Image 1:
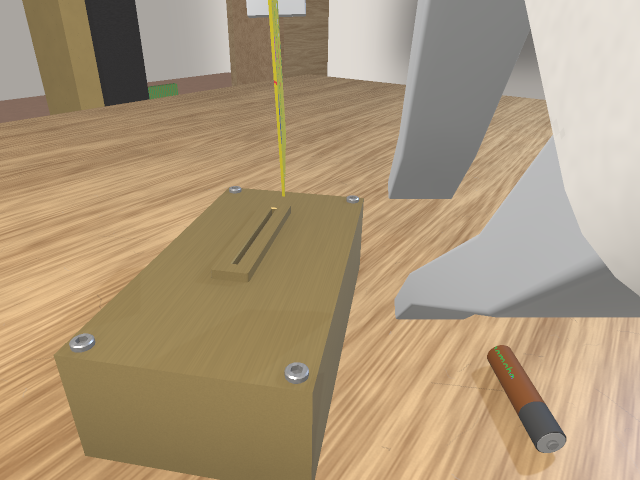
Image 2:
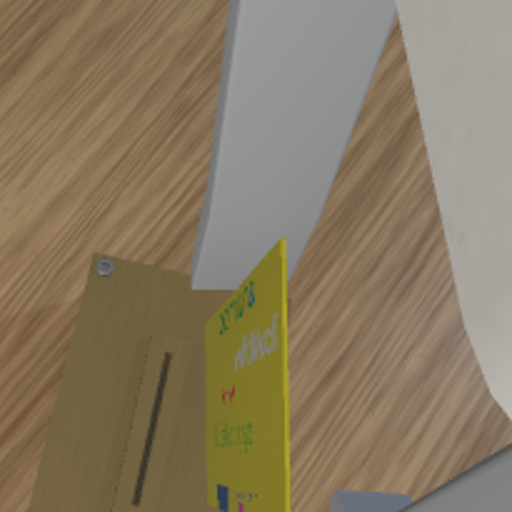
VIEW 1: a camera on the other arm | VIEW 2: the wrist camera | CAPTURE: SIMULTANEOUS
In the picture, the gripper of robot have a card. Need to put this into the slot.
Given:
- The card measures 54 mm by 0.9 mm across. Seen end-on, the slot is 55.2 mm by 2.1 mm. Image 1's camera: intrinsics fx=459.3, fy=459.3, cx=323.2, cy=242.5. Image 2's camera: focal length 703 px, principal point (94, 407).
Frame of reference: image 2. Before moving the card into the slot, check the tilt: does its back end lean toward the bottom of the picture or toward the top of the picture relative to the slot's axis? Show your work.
Lower end at (207, 413)
50 mm back along its center line: (243, 401)
If it were straight, that would be at (250, 366)
The difference has a component of 34.1 px toward the bottom of the picture
At about 4.2 px/mm, that's 34.1 / 4.2 = 8.1 mm
Its back end leans asin(8.1 / 50) = 9° that way, so its lower end points toward the top of the picture
Answer: down

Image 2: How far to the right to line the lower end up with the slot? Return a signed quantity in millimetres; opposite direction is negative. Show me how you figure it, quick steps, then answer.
Lower end at (207, 413), slot at (152, 426)
Gap along the axis ≈ 31.9 mm
Pushed straight in, it lands at (188, 434)
Its miss has a component of 36.1 px to the right
Scale that way ≈ 2.89 px/mm
Offset = 36.1 / 2.89 = 12.5 mm
Answer: -12.5

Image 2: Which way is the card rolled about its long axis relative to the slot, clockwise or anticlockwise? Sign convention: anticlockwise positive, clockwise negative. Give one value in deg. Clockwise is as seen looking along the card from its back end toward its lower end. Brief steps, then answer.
Across its lower end, its midline runs from (206, 329) to (208, 499)
Matched to the slot, that would run from (226, 331) to (188, 497)
So it's rolled about 13° anticlockwise
Answer: 13

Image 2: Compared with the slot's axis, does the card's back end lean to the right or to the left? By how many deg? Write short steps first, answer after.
Lower end at (207, 413)
50 mm back along its center line: (243, 401)
If it were straight, that would be at (250, 366)
The difference has a component of 8.3 px to the left
At about 4.3 px/mm, that's 8.3 / 4.3 = 1.9 mm
Its back end leans asin(1.9 / 50) = 2° that way, so its lower end points to the right
Answer: 2° left

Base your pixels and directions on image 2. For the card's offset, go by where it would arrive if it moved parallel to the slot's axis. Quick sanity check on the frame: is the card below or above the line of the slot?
Below

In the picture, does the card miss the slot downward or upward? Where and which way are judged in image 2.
It misses downward in the picture.
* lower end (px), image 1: (284, 161)
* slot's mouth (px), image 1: (256, 232)
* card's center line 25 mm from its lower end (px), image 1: (280, 98)
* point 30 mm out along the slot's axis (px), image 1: (253, 164)
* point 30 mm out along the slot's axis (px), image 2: (164, 406)
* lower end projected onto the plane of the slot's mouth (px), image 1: (285, 234)

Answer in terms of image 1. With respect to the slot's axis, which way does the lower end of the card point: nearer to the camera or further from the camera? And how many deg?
9° further
